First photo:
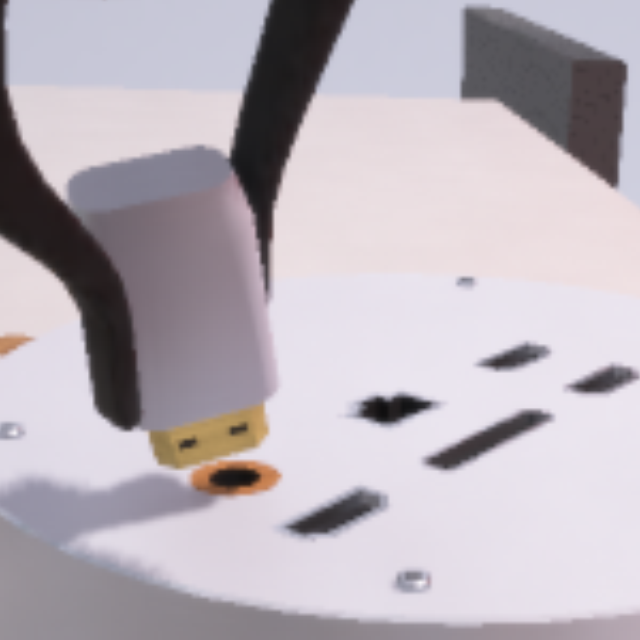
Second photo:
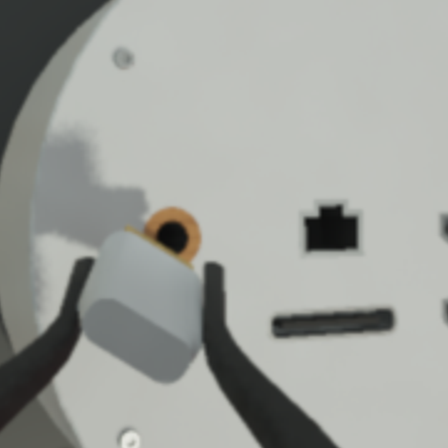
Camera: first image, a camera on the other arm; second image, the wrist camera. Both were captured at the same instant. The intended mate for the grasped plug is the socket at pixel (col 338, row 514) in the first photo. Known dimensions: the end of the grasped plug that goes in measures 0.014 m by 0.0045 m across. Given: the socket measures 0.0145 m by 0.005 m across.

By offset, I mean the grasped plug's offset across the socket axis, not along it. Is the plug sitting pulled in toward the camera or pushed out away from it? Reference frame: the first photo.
Pushed out away from the camera, 6 mm.

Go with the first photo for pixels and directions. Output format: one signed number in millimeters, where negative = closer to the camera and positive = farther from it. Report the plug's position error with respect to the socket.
6

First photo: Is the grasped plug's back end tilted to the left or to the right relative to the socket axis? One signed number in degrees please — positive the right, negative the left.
-4.4

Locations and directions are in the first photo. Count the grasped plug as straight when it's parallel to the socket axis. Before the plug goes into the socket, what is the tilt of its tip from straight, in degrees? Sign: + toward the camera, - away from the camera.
-25.2°

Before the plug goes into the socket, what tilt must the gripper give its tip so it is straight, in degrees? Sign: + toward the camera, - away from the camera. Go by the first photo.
+25.2°

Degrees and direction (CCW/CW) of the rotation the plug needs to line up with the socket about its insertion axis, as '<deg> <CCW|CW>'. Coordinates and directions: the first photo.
31.1 CCW

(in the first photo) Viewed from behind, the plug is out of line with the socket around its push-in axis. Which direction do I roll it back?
Counterclockwise
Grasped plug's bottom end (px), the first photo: (213, 447)
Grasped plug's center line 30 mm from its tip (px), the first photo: (167, 251)
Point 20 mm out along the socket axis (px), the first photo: (334, 358)
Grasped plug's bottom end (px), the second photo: (154, 254)
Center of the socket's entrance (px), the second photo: (173, 333)
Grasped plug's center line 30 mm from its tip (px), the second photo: (141, 317)
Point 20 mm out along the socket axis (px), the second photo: (213, 350)
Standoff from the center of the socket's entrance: 7 mm
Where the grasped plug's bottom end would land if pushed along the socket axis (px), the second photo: (143, 253)
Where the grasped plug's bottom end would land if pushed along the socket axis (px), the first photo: (217, 496)
